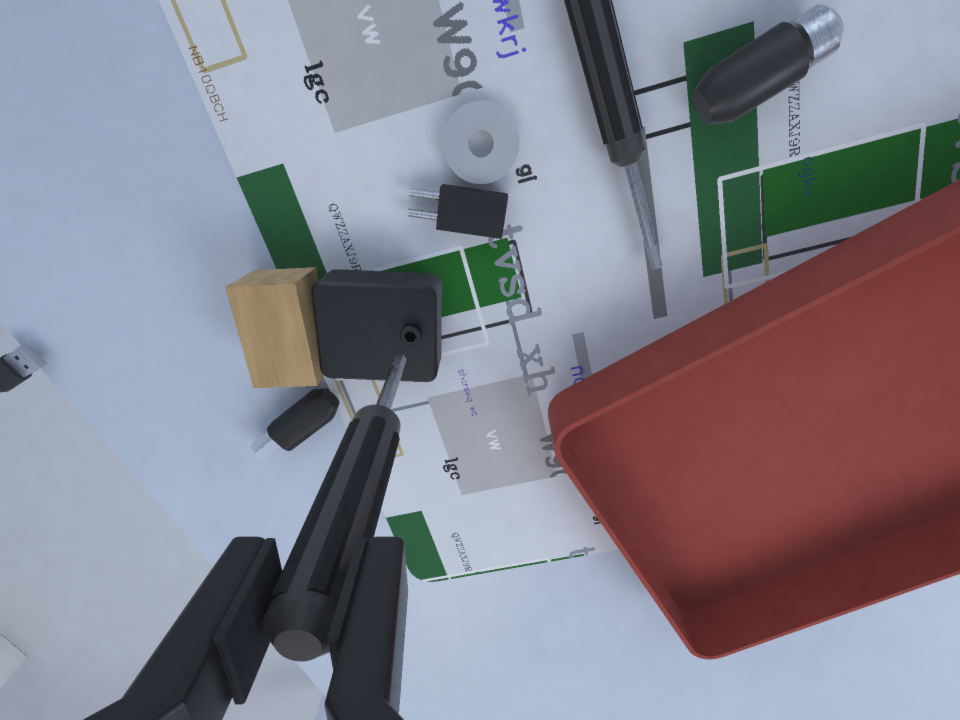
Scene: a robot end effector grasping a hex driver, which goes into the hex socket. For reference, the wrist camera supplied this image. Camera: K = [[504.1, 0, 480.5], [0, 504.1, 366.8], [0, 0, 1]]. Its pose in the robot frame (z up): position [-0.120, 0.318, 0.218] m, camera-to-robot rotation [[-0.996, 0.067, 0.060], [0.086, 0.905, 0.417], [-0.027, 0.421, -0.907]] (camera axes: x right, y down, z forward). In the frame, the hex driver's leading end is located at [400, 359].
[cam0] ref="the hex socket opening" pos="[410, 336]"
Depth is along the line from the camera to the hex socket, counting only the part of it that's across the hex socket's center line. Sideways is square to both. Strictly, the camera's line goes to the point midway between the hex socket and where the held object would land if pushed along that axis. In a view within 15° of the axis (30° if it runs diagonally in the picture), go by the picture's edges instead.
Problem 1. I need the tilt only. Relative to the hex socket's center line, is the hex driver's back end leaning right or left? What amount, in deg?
1° right
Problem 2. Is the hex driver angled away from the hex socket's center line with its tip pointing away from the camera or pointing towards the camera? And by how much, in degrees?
1° away
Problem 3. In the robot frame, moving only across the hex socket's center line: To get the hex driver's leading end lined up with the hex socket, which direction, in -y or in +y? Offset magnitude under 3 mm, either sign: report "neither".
neither
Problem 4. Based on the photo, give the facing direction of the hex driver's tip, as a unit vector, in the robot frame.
[0.03, 0.00, -1.00]
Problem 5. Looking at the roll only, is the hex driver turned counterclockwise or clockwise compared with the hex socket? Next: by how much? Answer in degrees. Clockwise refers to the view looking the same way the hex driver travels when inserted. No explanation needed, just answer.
2° counterclockwise
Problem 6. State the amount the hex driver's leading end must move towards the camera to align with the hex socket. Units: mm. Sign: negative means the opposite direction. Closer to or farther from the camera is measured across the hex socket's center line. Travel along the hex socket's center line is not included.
-0.5
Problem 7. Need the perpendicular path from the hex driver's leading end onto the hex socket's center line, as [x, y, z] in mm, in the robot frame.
[0.1, 0.6, 0.0]
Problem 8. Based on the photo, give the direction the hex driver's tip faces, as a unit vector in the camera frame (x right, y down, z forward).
[0.00, -0.42, 0.91]
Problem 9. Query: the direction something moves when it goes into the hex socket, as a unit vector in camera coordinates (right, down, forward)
[0.03, -0.42, 0.91]
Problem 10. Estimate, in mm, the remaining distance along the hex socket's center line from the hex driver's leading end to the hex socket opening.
23.7 mm
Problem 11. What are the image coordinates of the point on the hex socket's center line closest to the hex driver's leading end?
[400, 360]
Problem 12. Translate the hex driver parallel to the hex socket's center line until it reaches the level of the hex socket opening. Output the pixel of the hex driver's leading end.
[410, 335]
